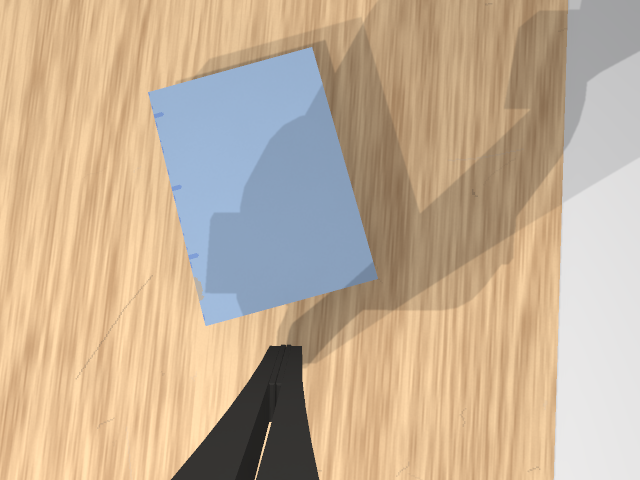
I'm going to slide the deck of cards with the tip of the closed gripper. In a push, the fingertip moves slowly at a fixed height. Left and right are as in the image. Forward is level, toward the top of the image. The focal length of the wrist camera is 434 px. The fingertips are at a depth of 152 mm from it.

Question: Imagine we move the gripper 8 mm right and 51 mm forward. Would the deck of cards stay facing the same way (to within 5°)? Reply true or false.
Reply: false
